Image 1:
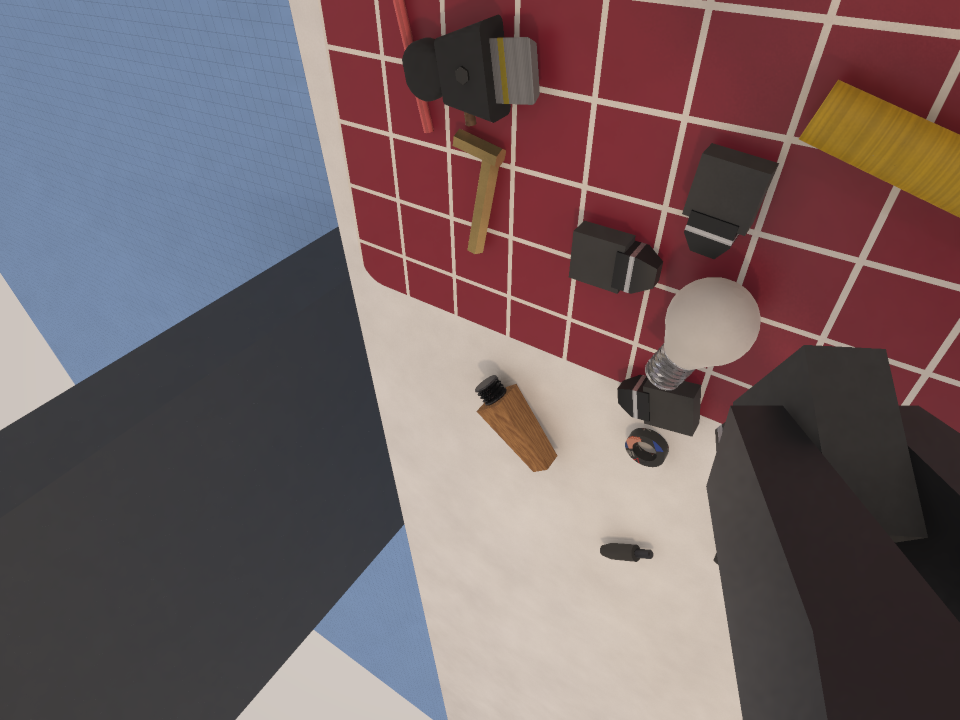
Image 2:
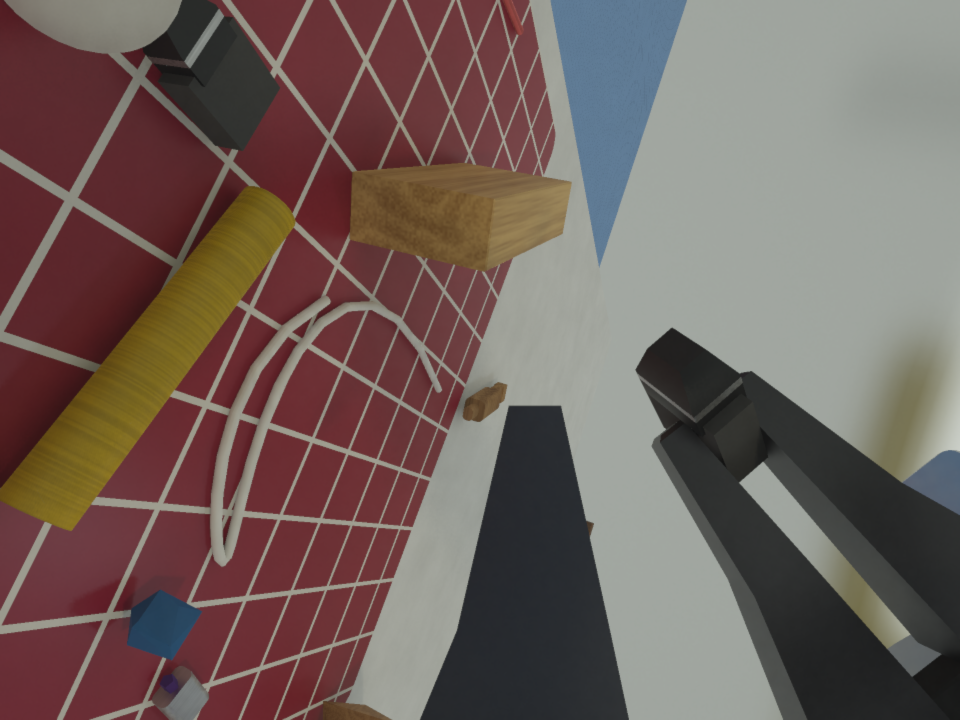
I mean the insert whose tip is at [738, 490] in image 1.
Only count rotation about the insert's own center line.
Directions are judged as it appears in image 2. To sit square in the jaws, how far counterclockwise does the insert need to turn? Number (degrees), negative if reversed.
-3
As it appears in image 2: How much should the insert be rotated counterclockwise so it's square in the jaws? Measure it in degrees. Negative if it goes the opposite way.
-3
